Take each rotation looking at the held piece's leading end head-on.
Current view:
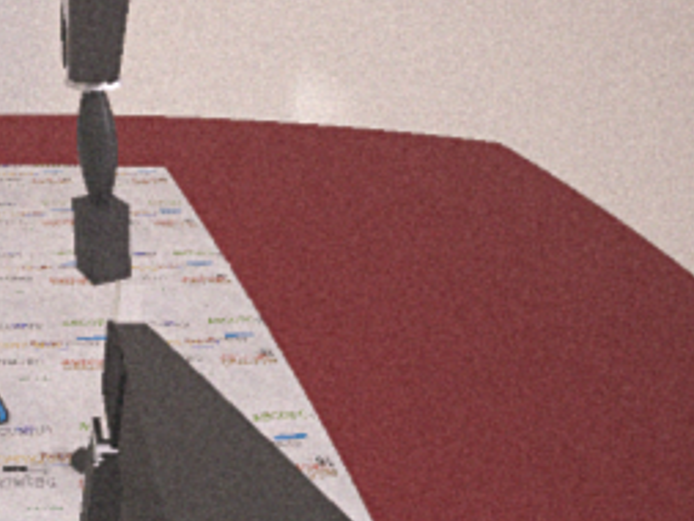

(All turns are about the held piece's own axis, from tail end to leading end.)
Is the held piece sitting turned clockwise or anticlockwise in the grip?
clockwise
